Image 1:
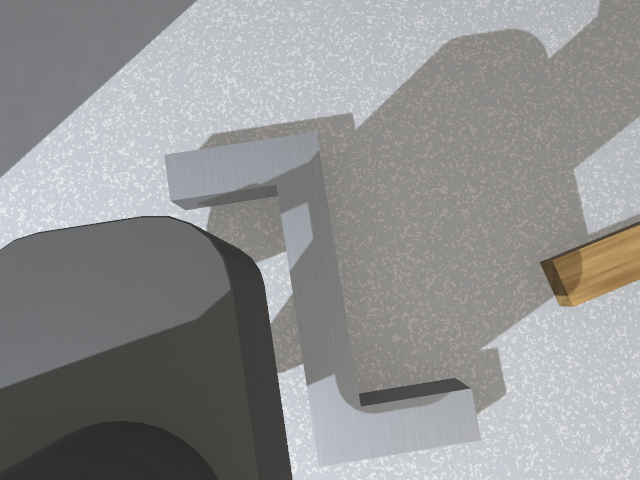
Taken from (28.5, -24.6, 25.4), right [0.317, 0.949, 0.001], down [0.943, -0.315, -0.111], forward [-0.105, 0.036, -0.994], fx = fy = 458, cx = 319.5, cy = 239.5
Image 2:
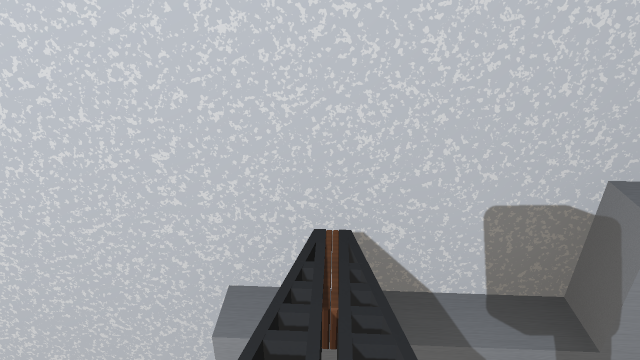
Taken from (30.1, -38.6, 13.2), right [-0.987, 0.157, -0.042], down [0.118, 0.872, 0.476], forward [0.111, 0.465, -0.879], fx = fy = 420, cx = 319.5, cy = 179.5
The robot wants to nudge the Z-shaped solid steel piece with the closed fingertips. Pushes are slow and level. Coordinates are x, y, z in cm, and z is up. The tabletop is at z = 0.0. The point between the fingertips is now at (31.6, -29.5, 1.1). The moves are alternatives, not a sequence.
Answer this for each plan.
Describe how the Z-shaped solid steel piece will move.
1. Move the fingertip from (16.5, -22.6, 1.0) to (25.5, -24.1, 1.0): It slides along with almost no turn.
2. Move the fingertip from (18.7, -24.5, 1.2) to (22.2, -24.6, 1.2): It slides along with almost no turn.
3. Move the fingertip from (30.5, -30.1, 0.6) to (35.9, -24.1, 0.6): It slides, and turns counterclockwise by about 20° (seen from above).
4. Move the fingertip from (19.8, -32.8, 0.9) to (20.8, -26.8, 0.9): It slides, and turns clockwise by about 15° (seen from above).
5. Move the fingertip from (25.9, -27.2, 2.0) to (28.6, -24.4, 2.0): It slides along with almost no turn.
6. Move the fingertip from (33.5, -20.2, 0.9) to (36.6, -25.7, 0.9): It slides, and turns clockwise by about 25° (seen from above).
